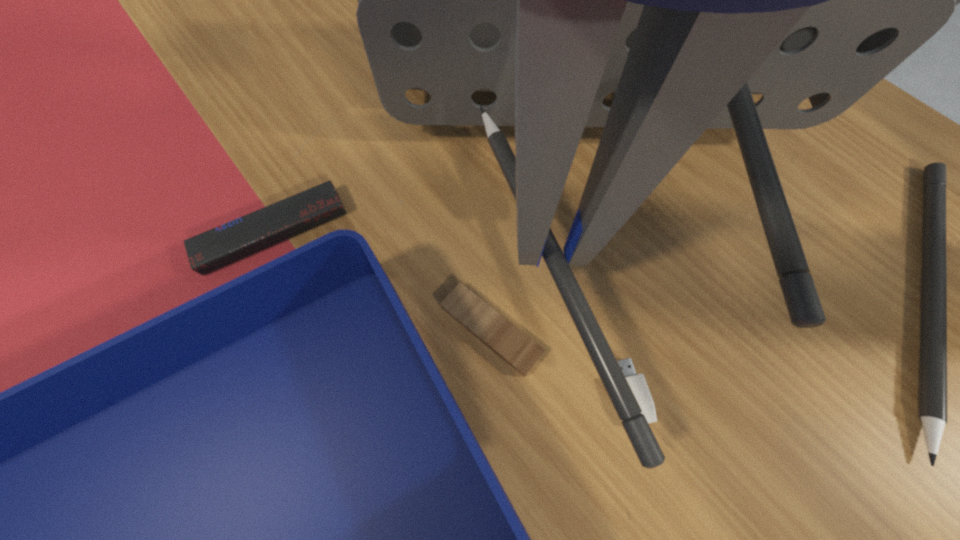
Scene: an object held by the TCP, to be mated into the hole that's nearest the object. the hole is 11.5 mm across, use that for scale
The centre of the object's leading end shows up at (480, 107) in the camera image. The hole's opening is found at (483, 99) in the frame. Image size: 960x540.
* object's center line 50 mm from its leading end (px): (526, 201)
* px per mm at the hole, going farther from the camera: 1.8
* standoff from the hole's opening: 6.1 mm
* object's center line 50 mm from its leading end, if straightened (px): (479, 208)
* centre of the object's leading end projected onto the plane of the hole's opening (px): (481, 96)
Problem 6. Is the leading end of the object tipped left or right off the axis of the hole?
left
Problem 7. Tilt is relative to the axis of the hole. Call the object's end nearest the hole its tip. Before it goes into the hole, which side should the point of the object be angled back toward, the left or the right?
It should be angled back toward the right.
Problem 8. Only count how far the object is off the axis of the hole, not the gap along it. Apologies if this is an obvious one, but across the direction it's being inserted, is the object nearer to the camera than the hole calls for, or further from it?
nearer
